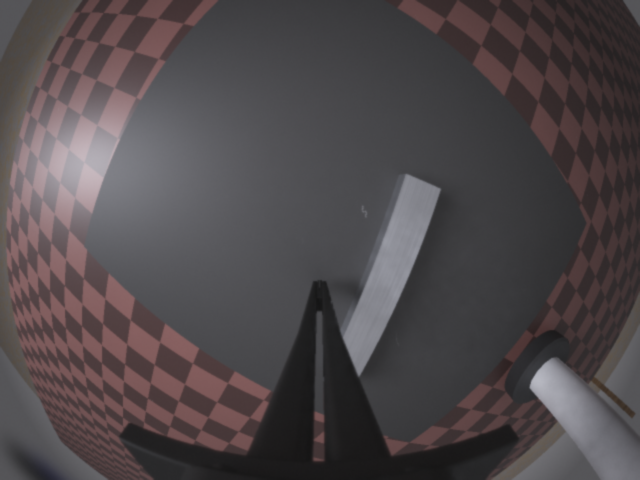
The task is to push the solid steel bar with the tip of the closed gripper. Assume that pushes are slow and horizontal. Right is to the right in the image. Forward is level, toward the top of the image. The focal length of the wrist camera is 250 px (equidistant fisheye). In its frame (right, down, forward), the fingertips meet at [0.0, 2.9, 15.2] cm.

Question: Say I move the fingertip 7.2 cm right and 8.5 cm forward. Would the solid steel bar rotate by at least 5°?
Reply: Yes

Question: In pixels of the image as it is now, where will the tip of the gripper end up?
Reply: [436, 150]
